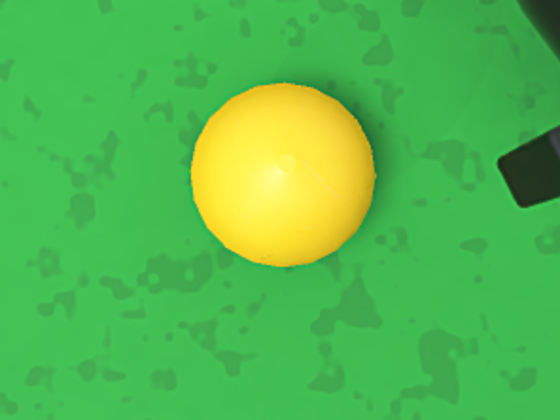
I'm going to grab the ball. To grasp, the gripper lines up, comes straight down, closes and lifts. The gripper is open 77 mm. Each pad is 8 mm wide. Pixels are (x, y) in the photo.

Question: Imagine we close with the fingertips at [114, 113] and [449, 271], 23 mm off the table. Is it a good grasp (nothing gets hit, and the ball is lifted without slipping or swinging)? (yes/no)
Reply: yes
